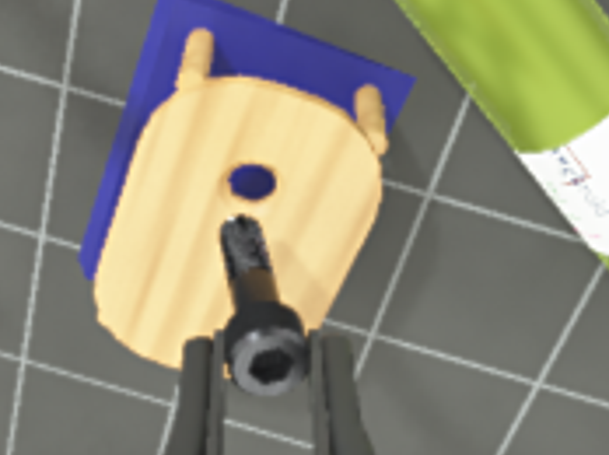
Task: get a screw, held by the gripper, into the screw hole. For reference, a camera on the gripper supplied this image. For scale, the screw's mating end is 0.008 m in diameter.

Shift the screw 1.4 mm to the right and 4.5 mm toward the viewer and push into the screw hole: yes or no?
No. Swing the screw's back end 10 degrees to the left and 5 degrees away from the viewer, pivoting on its tip. Then make that move, and guide it straight in.
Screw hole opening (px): (252, 189)
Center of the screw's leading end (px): (240, 232)
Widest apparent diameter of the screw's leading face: 44 px
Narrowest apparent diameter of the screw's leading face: 37 px
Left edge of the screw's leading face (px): (218, 232)
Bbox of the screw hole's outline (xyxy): [227, 167, 277, 209]
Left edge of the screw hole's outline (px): (227, 186)
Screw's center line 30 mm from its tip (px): (264, 336)
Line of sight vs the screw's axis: 32 degrees
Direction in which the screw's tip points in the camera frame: [-0.14, -0.48, 0.87]
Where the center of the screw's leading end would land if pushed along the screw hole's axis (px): (242, 208)
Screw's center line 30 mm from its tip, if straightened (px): (228, 349)
